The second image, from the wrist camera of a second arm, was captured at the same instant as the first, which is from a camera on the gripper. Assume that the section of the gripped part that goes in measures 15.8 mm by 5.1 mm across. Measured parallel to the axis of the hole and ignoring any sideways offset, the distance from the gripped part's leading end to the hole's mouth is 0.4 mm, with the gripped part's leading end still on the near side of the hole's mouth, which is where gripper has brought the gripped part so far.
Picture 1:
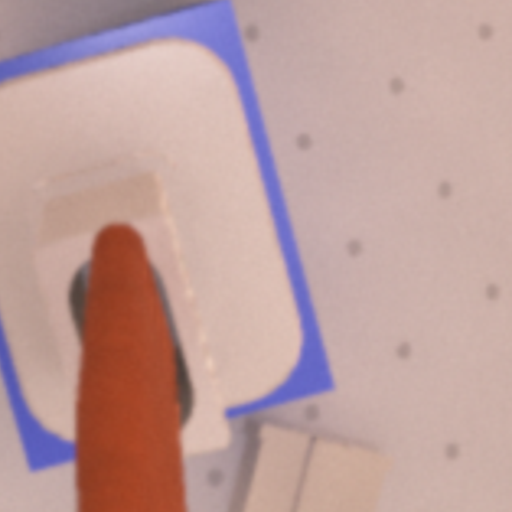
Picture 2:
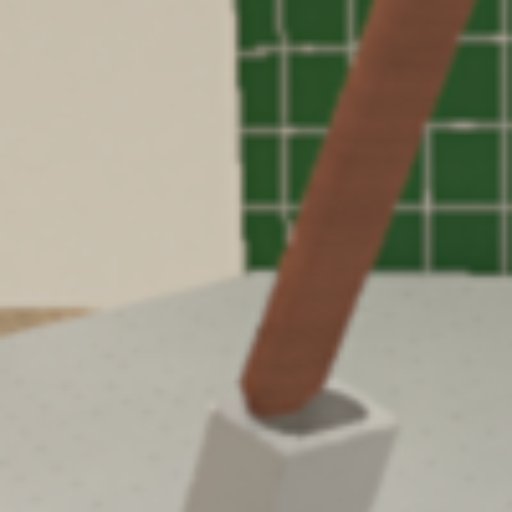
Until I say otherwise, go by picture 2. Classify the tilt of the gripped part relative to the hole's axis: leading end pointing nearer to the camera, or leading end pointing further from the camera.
Nearer
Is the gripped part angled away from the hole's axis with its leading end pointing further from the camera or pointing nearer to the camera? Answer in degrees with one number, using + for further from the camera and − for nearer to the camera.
-2
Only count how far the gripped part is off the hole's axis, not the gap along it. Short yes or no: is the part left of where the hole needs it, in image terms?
Yes
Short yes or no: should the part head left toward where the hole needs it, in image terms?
No
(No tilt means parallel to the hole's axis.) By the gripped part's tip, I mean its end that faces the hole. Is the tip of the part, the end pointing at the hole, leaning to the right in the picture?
No
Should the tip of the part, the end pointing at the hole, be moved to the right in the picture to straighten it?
Yes
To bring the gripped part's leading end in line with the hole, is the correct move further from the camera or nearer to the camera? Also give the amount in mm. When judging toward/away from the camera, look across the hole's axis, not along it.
4 mm further
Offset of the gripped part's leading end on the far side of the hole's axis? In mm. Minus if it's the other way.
-4
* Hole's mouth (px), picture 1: (131, 348)
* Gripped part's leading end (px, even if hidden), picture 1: (133, 290)
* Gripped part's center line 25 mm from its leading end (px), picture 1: (133, 359)
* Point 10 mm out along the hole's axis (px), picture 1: (132, 370)
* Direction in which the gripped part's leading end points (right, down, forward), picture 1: [0.00, -0.19, 0.98]
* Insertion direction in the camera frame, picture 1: [-0.01, -0.13, 0.99]
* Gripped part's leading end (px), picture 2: (272, 409)
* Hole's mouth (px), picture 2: (309, 411)
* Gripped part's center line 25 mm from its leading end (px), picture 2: (336, 238)
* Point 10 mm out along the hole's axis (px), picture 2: (330, 345)
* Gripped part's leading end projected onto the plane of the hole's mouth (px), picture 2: (272, 412)
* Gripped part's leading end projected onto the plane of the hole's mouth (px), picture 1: (133, 289)
